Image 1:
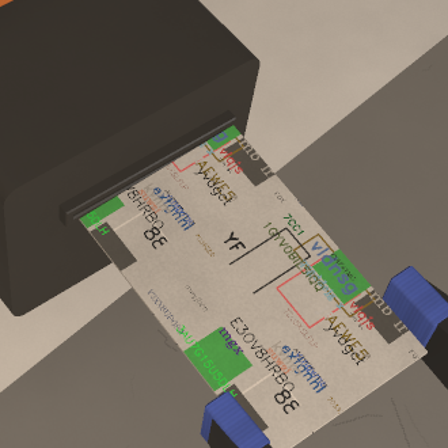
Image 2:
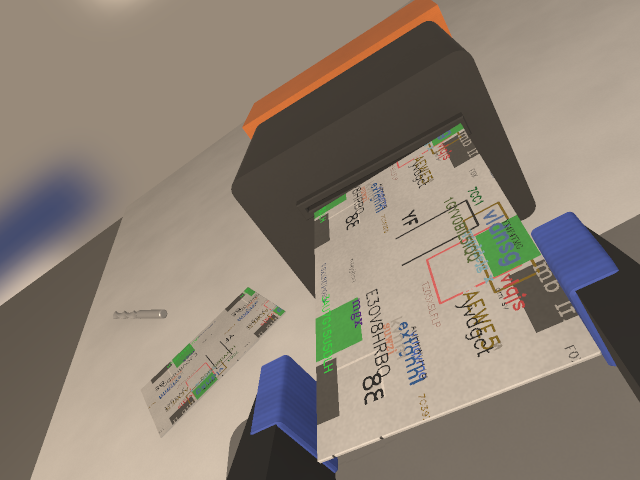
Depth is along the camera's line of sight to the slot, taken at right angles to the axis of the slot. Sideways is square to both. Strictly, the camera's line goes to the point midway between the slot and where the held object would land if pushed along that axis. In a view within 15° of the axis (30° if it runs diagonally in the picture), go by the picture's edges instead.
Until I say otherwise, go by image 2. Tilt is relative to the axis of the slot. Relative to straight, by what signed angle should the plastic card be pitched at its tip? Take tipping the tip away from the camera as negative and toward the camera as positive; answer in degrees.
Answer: -5.2°
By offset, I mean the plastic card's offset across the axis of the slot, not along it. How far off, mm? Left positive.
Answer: -1.3 mm
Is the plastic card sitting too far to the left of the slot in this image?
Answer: No
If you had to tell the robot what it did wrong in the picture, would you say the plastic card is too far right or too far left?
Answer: I'd say it's too far right.
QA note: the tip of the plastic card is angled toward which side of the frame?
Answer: Left
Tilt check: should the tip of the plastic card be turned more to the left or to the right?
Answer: right
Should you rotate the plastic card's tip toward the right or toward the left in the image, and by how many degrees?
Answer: Toward the right, 1.7°
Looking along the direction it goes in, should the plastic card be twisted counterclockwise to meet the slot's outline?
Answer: No.
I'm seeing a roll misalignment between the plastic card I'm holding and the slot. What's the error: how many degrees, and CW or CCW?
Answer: 4.0° CCW
